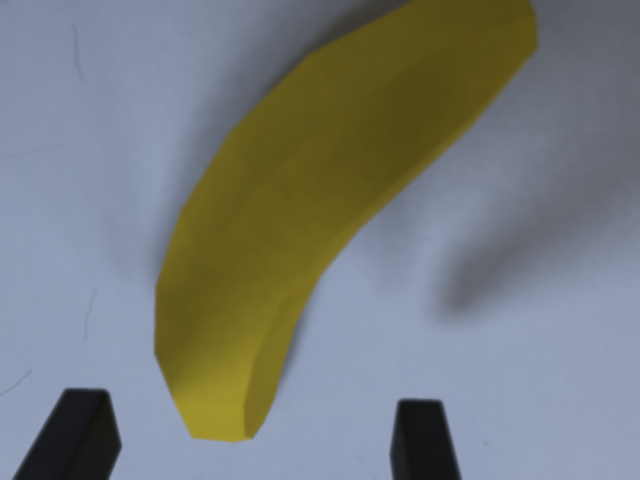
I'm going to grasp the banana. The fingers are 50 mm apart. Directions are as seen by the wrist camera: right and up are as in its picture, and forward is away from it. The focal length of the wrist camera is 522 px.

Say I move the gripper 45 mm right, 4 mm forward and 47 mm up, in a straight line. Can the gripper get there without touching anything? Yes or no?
No

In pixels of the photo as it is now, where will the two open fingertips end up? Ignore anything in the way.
(362, 161) and (626, 170)

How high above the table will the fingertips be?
0 mm

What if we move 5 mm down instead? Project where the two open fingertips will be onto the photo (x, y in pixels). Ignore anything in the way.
(117, 445) and (392, 454)

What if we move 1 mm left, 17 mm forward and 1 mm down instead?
(142, 396) and (377, 403)
